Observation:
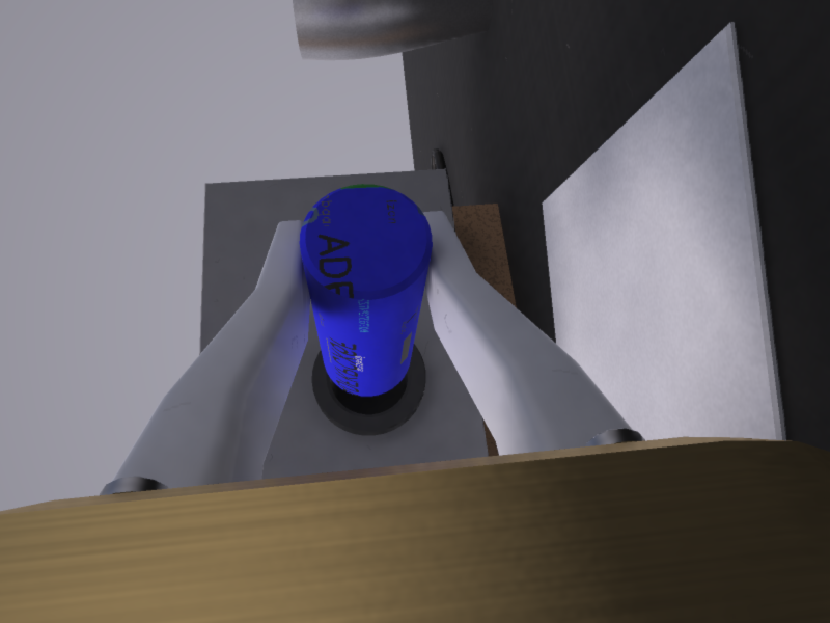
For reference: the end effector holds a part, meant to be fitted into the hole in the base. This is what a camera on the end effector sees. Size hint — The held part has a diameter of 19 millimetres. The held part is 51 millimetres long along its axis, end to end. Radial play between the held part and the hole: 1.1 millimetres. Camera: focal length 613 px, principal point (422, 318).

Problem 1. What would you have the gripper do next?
Shift the part 6.0 mm to the far side. Then push it straight in.

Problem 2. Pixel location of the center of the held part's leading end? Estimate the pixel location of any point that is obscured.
(367, 355)

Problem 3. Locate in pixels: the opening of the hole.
(369, 375)

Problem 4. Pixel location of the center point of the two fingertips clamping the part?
(364, 245)

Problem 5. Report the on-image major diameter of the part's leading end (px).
79 px

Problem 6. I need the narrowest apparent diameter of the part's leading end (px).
74 px

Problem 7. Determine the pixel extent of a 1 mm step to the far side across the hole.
3.5

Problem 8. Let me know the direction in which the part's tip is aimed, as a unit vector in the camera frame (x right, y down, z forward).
[-0.08, 0.39, 0.92]

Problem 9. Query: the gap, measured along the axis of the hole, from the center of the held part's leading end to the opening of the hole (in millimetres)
34.0 mm

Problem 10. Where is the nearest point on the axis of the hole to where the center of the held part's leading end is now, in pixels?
(364, 329)

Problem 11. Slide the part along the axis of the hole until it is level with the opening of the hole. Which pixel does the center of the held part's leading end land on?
(371, 396)
